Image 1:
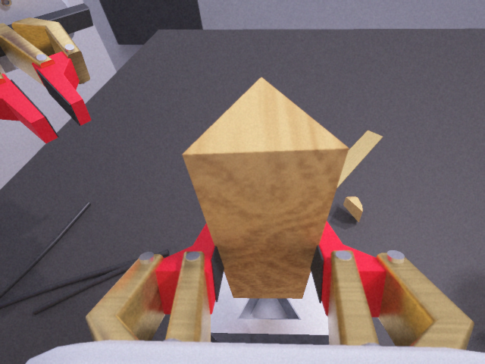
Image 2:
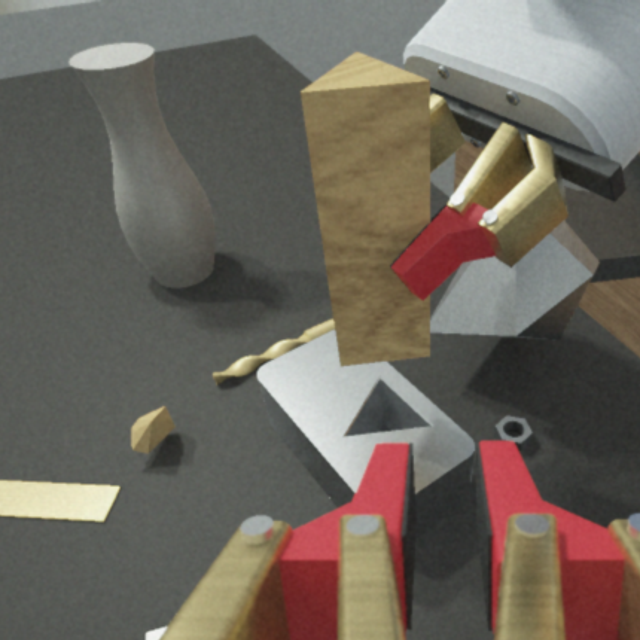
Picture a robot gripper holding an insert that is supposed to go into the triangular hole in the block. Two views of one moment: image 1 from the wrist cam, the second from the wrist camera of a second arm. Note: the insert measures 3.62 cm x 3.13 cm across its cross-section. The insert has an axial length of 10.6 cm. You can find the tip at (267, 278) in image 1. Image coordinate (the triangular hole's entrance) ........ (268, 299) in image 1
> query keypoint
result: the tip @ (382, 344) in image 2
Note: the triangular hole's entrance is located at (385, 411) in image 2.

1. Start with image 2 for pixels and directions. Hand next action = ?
It's lined up and straight, so guide it straight in.
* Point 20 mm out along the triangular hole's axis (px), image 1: (267, 290)
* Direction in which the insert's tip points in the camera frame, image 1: [0.08, 0.64, 0.77]
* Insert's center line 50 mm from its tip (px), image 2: (374, 240)
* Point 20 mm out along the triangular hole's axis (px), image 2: (383, 381)
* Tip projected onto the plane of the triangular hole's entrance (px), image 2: (386, 411)
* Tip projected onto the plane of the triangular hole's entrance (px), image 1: (267, 300)
